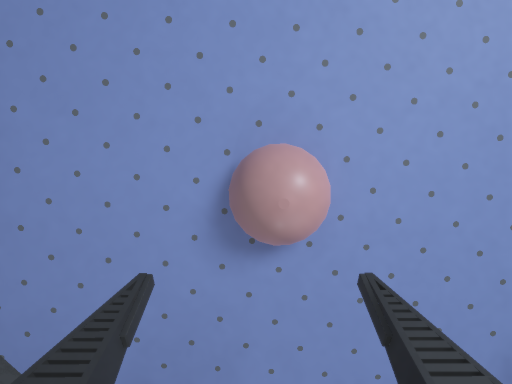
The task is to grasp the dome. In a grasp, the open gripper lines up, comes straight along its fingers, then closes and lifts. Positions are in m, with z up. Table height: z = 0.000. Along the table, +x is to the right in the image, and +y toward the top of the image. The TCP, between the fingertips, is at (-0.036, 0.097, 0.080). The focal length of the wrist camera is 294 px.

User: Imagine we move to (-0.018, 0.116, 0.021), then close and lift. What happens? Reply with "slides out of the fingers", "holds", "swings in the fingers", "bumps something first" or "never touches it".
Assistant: slides out of the fingers

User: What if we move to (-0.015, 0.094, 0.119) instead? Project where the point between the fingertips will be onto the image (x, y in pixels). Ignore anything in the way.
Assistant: (324, 345)

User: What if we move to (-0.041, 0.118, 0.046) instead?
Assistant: (246, 212)

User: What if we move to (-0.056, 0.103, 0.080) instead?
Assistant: (208, 265)

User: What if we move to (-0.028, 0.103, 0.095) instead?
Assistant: (277, 281)

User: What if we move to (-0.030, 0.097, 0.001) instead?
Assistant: (263, 228)

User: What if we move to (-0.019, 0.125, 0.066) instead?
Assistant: (292, 208)

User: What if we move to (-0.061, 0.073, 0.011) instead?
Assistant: (218, 267)
